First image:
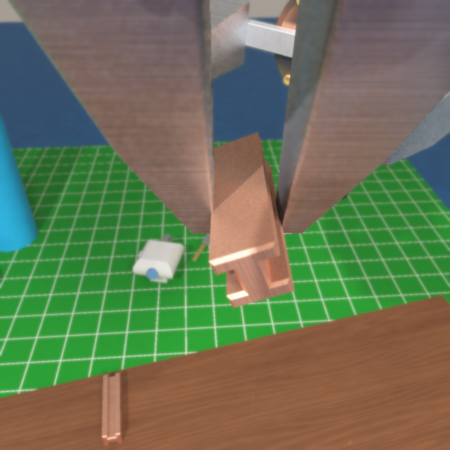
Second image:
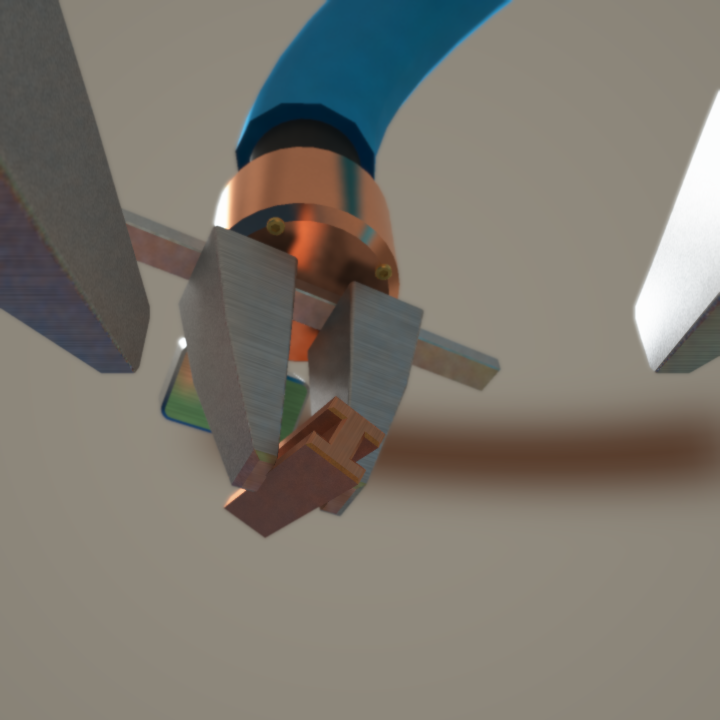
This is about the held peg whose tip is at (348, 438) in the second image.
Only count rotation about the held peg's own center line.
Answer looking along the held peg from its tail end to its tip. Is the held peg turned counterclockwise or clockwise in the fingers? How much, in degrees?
Counterclockwise, 21°
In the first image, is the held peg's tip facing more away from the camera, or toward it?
Away
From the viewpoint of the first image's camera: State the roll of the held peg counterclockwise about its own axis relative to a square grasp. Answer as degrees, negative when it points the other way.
21
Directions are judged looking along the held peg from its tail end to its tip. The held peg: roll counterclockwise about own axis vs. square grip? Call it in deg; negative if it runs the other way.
21
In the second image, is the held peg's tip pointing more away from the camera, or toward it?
Toward
